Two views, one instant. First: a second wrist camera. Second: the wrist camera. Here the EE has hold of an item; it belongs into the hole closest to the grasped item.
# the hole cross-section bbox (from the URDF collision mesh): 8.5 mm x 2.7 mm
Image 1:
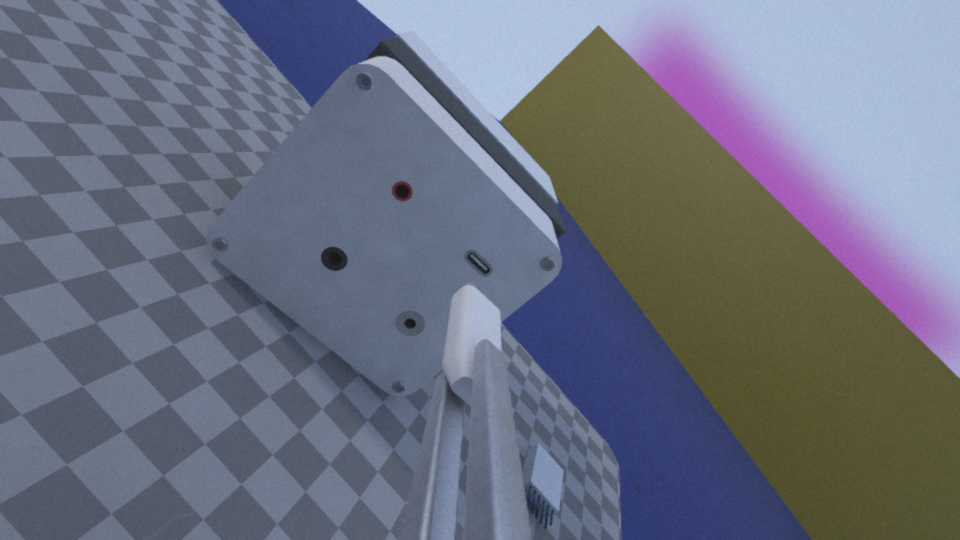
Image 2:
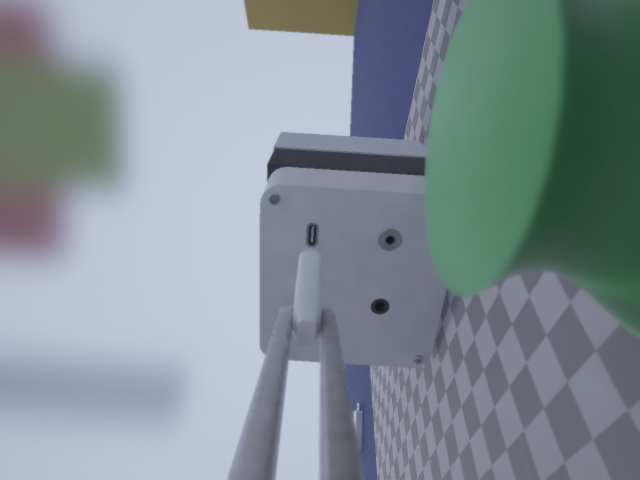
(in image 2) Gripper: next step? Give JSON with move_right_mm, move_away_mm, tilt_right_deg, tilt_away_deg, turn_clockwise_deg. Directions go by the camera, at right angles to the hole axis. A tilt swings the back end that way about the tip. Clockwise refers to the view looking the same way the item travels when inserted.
{"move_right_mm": 0.0, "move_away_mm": 0.0, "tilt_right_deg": 0, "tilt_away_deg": 0, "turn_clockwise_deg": 0}
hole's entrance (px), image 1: [478, 263]
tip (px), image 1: [477, 293]
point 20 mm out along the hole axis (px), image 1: [477, 295]
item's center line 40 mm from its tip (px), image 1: [471, 386]
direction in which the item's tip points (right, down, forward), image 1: [0.02, -0.43, 0.90]
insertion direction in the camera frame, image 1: [0.02, -0.43, 0.90]
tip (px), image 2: [310, 257]
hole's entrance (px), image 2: [312, 235]
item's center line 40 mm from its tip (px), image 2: [306, 329]
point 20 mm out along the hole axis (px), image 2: [310, 259]
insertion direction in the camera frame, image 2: [0.02, -0.43, 0.90]
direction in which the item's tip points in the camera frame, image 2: [0.02, -0.43, 0.90]
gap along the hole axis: 19 mm
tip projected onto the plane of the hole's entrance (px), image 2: [312, 235]
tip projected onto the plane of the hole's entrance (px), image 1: [478, 263]
